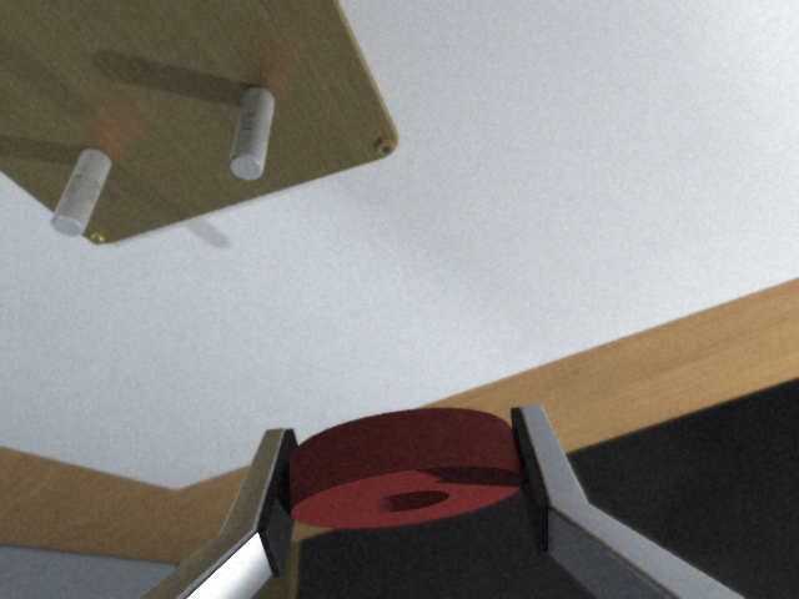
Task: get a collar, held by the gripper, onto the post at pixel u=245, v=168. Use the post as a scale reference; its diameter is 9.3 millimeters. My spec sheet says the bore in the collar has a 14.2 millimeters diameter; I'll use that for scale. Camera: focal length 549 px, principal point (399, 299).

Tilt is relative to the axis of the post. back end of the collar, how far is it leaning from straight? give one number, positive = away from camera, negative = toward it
+2°

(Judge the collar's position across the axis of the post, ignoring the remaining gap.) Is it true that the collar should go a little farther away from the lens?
Yes

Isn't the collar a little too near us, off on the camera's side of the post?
Yes

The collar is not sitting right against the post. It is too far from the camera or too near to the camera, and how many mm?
Too near to the camera, by 14 mm.

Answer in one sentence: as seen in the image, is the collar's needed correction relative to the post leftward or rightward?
Its needed correction is leftward.

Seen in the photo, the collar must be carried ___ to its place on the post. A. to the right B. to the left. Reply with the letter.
B

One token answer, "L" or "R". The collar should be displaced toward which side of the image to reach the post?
L

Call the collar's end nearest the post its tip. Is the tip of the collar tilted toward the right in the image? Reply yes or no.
no
